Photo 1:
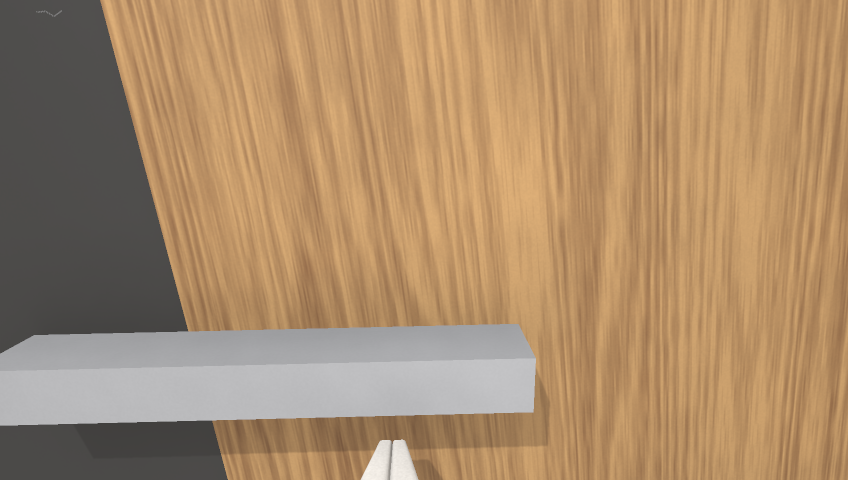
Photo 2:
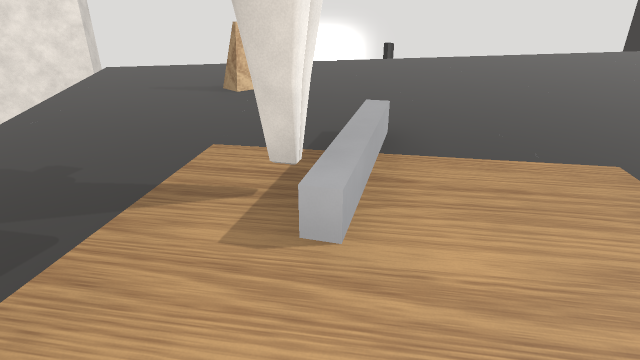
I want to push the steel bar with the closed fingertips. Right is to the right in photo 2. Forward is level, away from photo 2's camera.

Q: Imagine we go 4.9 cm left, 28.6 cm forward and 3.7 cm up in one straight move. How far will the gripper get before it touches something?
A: All the way
